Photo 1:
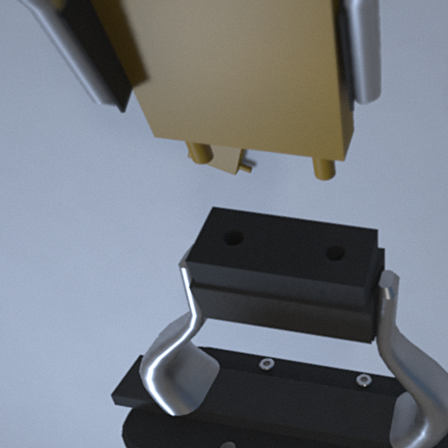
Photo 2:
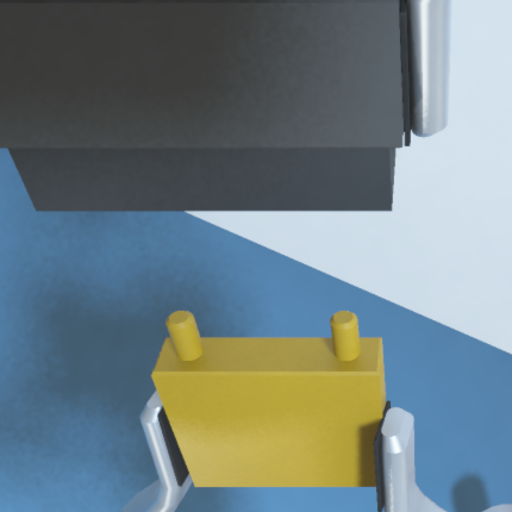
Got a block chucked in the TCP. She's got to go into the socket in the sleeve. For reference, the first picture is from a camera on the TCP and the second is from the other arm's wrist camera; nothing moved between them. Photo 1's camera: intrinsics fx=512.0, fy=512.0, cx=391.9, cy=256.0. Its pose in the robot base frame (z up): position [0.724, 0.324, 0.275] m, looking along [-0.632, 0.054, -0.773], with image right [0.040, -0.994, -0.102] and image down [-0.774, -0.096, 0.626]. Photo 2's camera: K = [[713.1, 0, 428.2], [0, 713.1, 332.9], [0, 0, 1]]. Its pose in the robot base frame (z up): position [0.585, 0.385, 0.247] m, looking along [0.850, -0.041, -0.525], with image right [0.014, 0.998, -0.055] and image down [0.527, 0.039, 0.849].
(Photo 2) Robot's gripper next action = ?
It's lined up and straight, so guide it straight in.

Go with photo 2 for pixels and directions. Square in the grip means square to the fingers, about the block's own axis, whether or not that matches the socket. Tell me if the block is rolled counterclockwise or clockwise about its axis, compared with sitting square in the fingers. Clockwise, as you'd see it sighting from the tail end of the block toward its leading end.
Clockwise
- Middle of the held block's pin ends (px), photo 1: (264, 167)
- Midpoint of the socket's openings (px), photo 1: (283, 244)
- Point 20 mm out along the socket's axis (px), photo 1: (268, 183)
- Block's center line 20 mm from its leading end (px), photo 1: (240, 77)
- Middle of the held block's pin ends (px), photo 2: (261, 317)
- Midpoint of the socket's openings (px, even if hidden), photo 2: (228, 172)
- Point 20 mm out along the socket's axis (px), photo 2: (255, 294)
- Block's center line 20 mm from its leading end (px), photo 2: (280, 405)
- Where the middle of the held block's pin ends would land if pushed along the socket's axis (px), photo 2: (229, 172)
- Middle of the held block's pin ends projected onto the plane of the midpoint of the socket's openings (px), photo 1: (283, 244)

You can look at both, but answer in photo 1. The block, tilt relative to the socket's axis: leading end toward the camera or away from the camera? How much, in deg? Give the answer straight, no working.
0°
